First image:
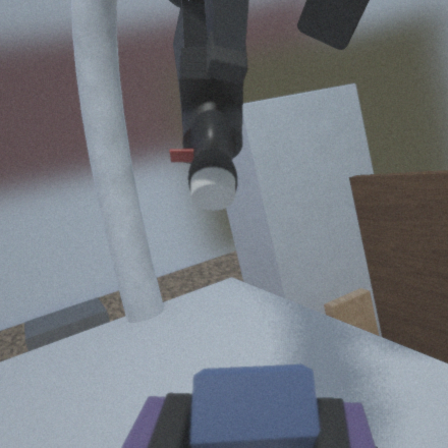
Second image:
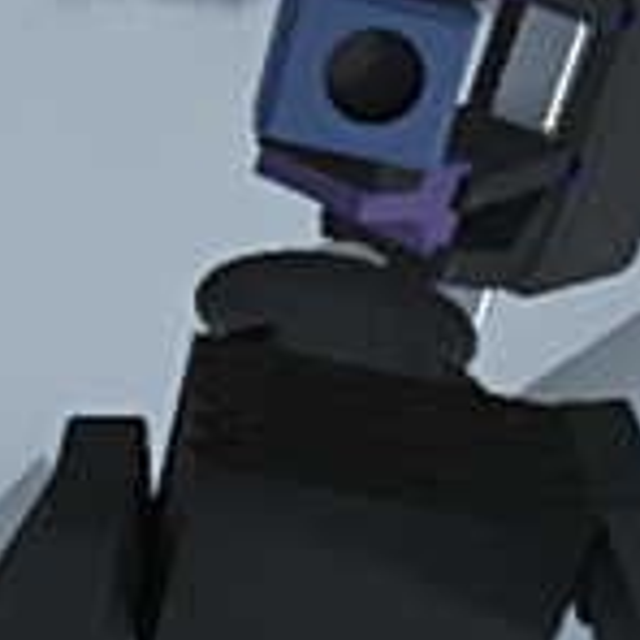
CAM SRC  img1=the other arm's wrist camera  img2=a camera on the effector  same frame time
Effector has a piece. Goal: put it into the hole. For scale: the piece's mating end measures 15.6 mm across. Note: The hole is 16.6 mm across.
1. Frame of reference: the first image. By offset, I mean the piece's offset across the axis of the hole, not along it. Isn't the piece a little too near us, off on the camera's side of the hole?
No
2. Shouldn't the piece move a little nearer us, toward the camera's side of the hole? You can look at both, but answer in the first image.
Yes
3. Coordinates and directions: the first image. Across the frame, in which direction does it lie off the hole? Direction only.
left
